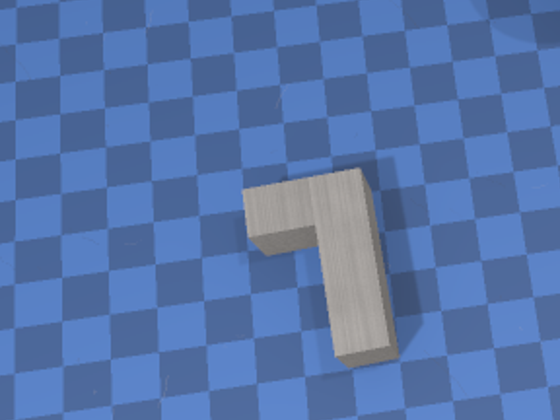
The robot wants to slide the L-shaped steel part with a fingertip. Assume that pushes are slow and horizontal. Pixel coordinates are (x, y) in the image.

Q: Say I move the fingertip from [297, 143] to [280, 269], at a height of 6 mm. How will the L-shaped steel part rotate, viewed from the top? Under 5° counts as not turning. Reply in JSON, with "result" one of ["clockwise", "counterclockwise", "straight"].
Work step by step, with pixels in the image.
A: In the image, it goes mostly down.
The center of mass is at [336, 254]. Projected to the push's height, it's at [339, 258].
The push's line passes left of the center of mass.
Pushing down, left of the center of mass, turns it counterclockwise.
Answer: {"result": "counterclockwise"}
